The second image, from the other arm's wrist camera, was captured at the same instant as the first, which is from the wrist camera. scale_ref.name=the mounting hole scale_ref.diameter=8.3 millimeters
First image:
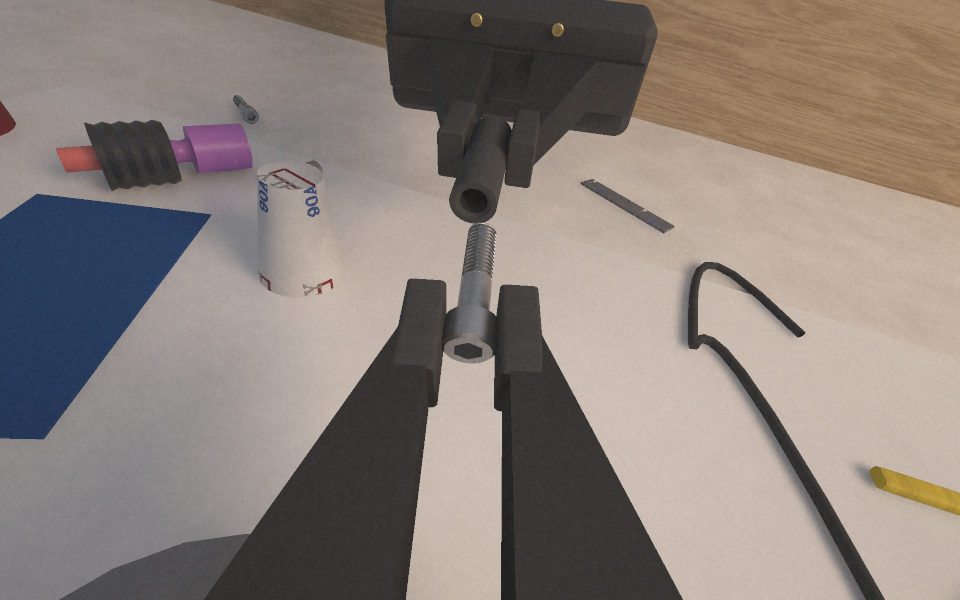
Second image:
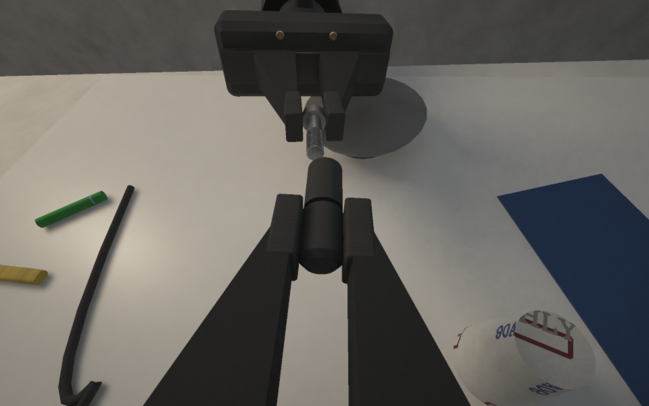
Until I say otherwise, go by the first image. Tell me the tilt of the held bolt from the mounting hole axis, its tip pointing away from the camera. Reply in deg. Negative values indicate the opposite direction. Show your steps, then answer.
If it were straight, the held bolt would be seen about 39° from end-on
It's seen about 43° from end-on
Its back end leans 43 - 39 = 4° further from the camera, so its tip points nearer to the camera
Answer: -4
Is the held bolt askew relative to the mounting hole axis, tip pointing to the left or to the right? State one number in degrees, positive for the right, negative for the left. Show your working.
Tip at [482, 232]
30 mm back along its center line: [471, 322]
If it were straight, that would be at [461, 315]
The difference has a component of 11.6 px to the right
At about 4.38 px/mm, that's 11.6 / 4.38 = 2.6 mm
Its back end leans asin(2.6 / 30) = 5° that way, so its tip points to the left
Answer: -5
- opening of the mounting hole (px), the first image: [472, 203]
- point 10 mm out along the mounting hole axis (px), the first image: [466, 224]
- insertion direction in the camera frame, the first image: [0.15, -0.74, 0.66]
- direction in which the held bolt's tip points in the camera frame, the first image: [0.08, -0.80, 0.60]
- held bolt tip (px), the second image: [315, 153]
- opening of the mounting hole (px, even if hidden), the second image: [325, 170]
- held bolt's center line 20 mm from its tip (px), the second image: [314, 131]
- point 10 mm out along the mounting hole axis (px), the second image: [325, 155]
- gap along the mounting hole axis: 11.7 mm
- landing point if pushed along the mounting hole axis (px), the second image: [313, 171]
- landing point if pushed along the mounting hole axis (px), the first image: [488, 207]
